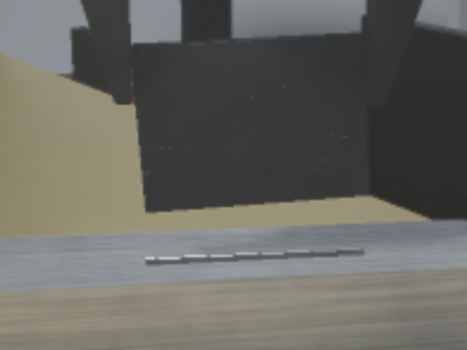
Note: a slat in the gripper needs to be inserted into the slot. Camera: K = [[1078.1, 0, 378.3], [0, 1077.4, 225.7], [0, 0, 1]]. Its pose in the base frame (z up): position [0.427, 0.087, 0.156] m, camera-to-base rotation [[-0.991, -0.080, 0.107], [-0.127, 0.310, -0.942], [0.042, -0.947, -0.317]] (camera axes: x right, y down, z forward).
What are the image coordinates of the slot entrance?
(259, 256)

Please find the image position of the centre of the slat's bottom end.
(258, 202)

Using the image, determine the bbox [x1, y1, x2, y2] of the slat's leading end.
[145, 191, 369, 213]

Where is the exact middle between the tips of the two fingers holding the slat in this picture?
(250, 104)

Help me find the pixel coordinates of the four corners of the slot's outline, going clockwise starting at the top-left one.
(145, 258), (365, 248), (369, 254), (146, 265)

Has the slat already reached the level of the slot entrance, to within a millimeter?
No

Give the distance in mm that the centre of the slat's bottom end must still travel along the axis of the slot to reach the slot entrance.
16.9 mm

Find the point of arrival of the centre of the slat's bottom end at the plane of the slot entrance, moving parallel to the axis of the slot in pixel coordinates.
(258, 253)

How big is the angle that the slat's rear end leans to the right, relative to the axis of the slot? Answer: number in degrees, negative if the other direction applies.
-3

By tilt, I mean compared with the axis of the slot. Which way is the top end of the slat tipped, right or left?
It's tipped left.

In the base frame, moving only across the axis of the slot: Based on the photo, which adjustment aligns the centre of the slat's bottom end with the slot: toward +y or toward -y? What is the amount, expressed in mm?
2.3 mm +y

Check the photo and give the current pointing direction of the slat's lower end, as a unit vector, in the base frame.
[-0.06, -0.02, -1.00]

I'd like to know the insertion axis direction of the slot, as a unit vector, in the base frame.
[0.00, 0.00, -1.00]
